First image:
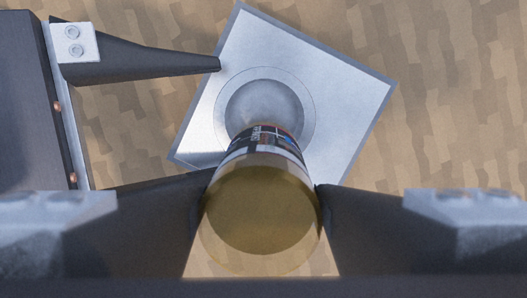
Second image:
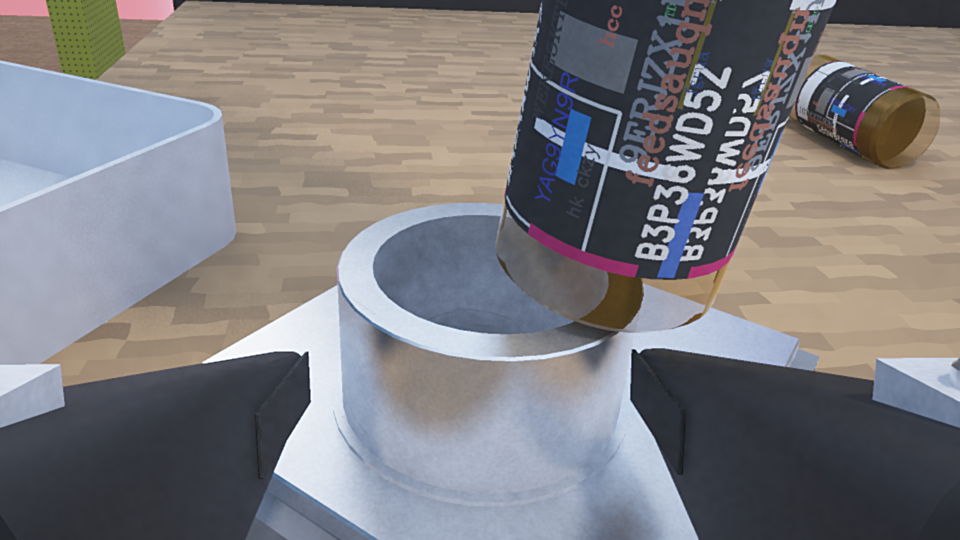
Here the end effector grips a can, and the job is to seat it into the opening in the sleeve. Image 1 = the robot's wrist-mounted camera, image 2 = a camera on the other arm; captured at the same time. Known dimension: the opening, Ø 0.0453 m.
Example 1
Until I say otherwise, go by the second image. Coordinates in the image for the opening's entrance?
[490, 266]

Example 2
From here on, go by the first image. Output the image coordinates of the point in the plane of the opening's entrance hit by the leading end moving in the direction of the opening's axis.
[263, 155]

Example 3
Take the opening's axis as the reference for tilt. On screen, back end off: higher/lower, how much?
Lower, 5.5°

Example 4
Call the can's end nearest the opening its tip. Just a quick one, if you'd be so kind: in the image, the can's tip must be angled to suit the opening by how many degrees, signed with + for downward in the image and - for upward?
+5.5°

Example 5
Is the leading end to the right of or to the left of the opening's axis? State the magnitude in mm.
left, 0.3 mm

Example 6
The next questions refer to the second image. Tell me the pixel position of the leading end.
[601, 271]

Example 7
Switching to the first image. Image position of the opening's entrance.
[264, 119]

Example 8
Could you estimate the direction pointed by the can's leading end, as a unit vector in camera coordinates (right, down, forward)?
[0.02, -0.26, 0.97]

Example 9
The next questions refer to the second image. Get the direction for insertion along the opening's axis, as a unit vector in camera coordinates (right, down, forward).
[-0.06, 0.86, 0.50]

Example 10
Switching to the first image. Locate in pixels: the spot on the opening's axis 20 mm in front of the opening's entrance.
[265, 122]

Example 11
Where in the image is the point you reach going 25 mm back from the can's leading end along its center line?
[263, 170]

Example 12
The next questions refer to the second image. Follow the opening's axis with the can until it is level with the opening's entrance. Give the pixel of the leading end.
[600, 280]

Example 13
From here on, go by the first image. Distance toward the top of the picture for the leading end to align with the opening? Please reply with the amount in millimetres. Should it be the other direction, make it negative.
21.0

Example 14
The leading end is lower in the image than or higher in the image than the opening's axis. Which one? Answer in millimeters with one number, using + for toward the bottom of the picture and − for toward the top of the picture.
21.0

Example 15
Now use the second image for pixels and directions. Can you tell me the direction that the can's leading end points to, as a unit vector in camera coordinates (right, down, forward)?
[-0.15, 0.83, 0.53]

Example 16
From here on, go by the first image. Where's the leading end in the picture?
[264, 156]

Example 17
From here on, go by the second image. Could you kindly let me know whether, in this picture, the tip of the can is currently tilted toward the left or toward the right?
The tip is tilted toward the left.
